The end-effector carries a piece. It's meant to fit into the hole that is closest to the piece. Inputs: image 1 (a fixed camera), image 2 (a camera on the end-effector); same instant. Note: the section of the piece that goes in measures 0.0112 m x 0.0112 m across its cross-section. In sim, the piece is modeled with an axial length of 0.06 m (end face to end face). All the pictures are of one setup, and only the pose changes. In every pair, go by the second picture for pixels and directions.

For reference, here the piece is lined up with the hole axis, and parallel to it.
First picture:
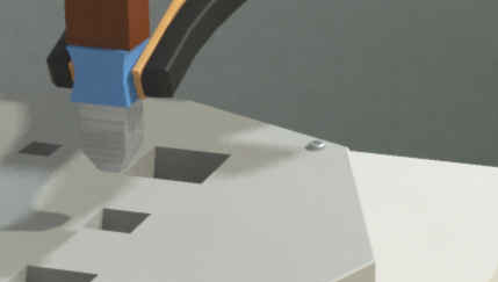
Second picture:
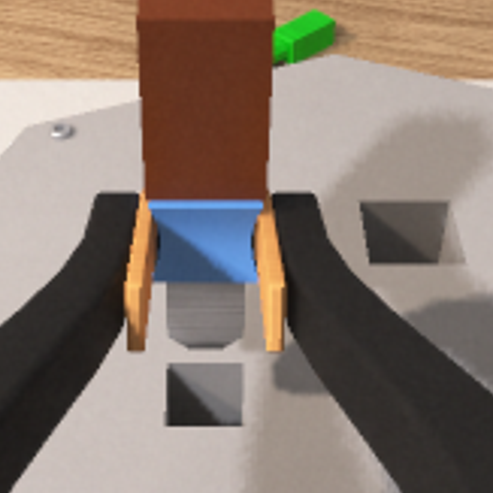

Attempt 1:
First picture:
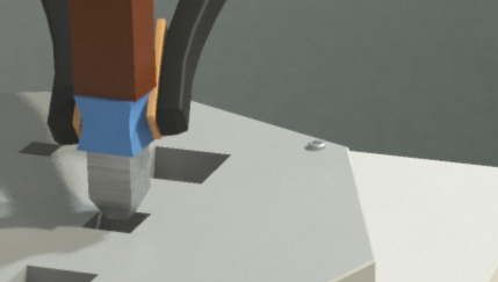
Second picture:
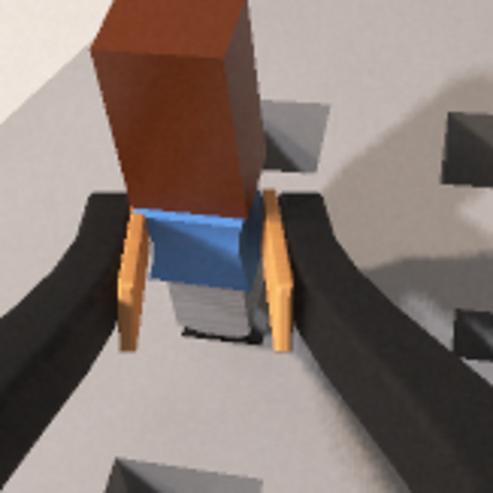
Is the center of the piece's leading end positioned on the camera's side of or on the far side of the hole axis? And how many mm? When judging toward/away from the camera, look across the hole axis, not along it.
Camera's side, 2.8 mm
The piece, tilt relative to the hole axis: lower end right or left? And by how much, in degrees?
0°
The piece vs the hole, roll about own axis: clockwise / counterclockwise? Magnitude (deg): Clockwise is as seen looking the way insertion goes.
Clockwise, 1°
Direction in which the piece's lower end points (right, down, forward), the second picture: [0.13, 0.68, 0.72]
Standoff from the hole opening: 0.1 mm

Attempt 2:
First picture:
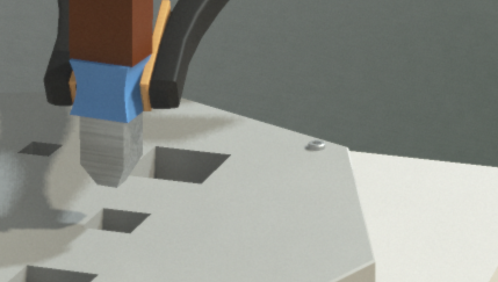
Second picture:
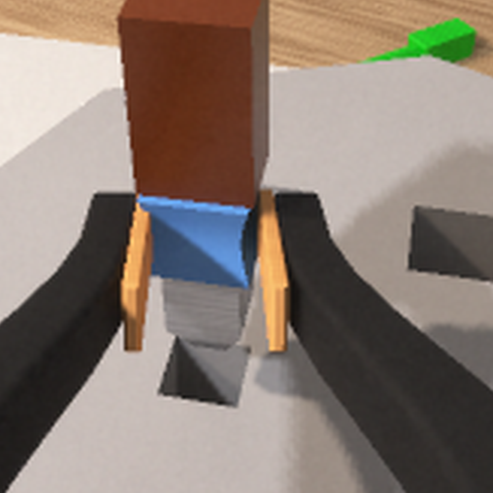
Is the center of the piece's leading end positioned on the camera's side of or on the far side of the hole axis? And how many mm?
Camera's side, 1.1 mm
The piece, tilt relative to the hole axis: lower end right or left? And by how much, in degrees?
Right, 2°
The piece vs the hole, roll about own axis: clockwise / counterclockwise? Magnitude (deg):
0°
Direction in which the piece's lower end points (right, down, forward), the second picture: [0.04, 0.77, 0.64]
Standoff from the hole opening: 9.5 mm

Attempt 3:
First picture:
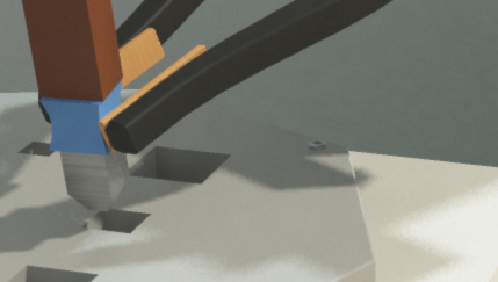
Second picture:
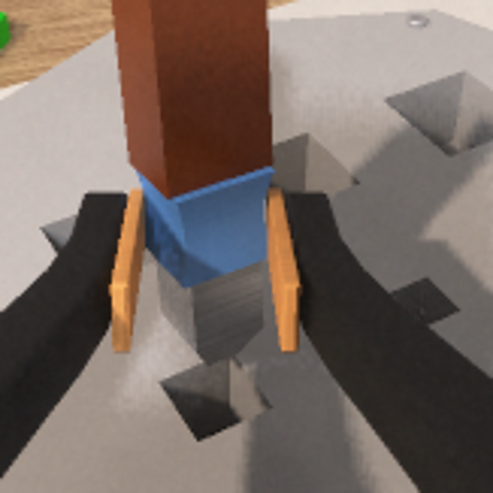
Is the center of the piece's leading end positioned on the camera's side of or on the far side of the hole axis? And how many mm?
Far side, 4.0 mm
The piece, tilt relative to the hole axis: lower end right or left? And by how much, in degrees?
Right, 3°
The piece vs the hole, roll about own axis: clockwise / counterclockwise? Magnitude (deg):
0°
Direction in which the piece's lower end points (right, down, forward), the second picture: [0.06, 0.87, 0.50]
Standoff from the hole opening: 5.3 mm

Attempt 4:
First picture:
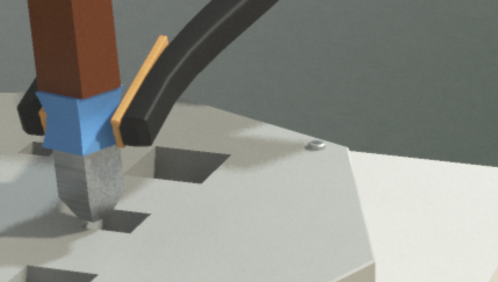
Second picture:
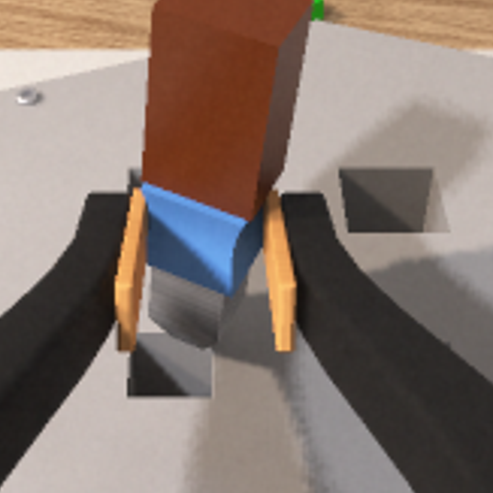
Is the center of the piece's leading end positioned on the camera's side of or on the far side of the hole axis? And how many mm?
Far side, 4.5 mm
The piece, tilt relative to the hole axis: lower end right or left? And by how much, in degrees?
Left, 5°
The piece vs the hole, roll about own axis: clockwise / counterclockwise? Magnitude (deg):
Clockwise, 24°
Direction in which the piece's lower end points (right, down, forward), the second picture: [-0.09, 0.75, 0.66]
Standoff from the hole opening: 2.2 mm

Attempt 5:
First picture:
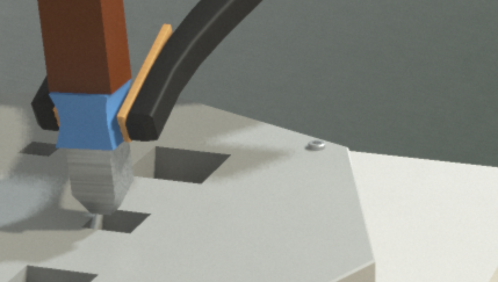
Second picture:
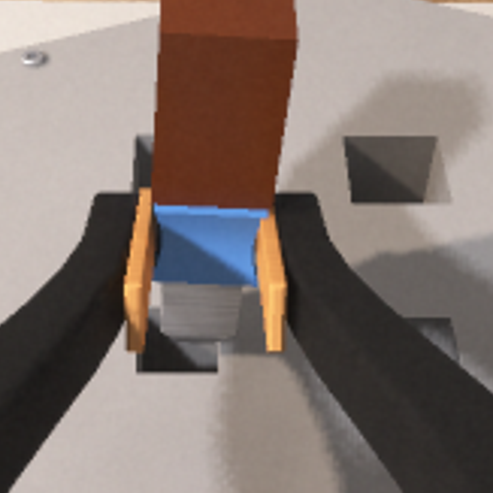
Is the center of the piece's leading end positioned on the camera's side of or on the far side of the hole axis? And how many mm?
0.0 mm
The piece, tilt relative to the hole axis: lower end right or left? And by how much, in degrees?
Left, 4°
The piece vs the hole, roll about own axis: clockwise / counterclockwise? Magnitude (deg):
0°
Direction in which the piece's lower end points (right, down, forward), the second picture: [-0.07, 0.73, 0.68]
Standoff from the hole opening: 2.4 mm
